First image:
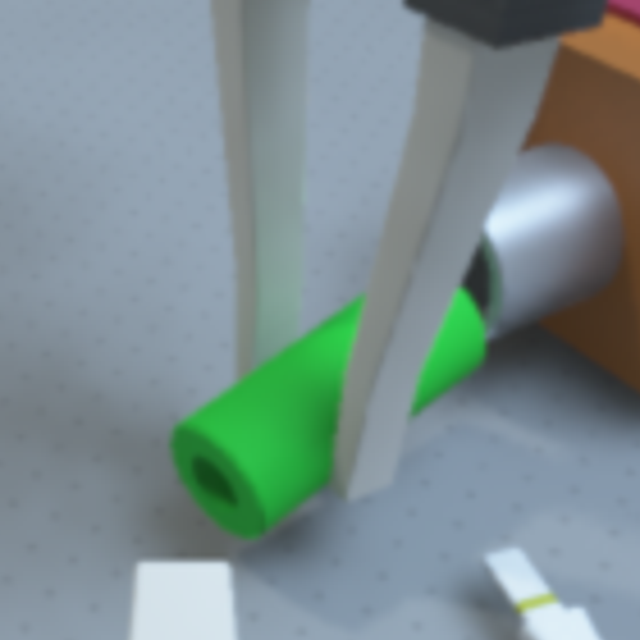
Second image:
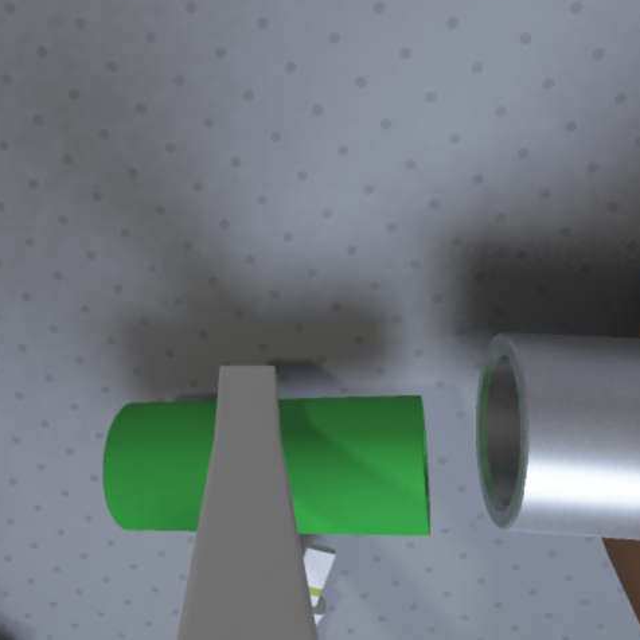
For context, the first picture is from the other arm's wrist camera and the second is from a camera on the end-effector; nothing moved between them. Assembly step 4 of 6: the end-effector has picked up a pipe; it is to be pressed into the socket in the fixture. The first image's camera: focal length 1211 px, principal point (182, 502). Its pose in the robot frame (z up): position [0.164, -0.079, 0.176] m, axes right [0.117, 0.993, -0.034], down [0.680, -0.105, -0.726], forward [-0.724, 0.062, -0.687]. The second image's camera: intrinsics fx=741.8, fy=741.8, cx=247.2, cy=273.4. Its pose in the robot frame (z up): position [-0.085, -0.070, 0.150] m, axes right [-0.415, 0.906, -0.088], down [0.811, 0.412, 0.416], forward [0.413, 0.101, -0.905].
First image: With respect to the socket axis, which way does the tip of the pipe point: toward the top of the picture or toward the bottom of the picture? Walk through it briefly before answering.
Tip at (434, 320)
50 mm back along its center line: (240, 464)
If it were straight, that would be at (208, 414)
The difference has a component of 58.0 px toward the bottom of the picture
At about 5.82 px/mm, that's 58.0 / 5.82 = 10.0 mm
Its rear end leans asin(10.0 / 50) = 12° that way, so its tip points toward the top of the picture
=> up
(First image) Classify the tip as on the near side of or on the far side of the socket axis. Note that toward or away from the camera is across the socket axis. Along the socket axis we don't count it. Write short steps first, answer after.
The first image: tip at (434, 320), socket at (445, 269)
The second image: tip at (425, 463), socket at (497, 428)
Let g be the gap along the axis, d the offset away from the first image's camera, and s the offset downward in the first image
s ≈ 8.3 mm
In the first image it looks 4.9 mm out along the axis: 0.81 g + 0.59 d - 0.01 s = 4.9
In the second image it looks 6.7 mm across the axis (down is positive): -0.99 d + 0.12 s = 6.7
Solving: g = 10.3 mm, d = -5.8 mm
=> near side
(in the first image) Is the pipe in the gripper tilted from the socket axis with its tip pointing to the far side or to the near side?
far side
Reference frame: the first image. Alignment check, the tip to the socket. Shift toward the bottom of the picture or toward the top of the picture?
up
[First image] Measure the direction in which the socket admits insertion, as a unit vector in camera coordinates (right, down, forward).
[0.86, -0.38, 0.36]
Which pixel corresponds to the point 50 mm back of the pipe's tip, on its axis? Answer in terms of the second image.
(158, 465)
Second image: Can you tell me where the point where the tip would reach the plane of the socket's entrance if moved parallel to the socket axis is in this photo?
(486, 467)
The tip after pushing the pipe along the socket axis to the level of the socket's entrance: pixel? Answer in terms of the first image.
(477, 303)
